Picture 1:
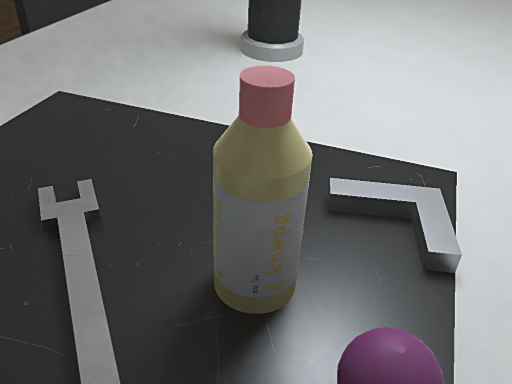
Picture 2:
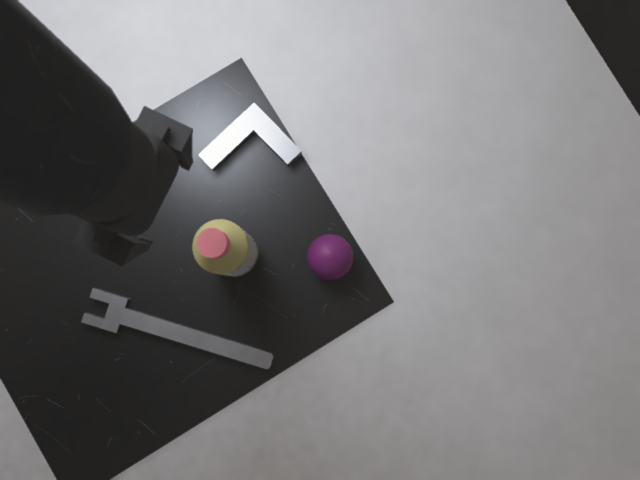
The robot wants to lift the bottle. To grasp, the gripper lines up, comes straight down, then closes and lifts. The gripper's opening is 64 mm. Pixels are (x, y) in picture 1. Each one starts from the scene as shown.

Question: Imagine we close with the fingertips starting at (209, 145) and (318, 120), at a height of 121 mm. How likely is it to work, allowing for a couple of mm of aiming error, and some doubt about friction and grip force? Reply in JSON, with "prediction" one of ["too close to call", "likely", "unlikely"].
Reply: {"prediction": "too close to call"}

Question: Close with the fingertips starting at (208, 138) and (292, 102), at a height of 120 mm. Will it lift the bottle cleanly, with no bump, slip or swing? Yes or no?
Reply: Yes

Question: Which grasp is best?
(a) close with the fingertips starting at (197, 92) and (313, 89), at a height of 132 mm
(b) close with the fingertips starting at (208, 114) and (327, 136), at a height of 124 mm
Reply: (b)
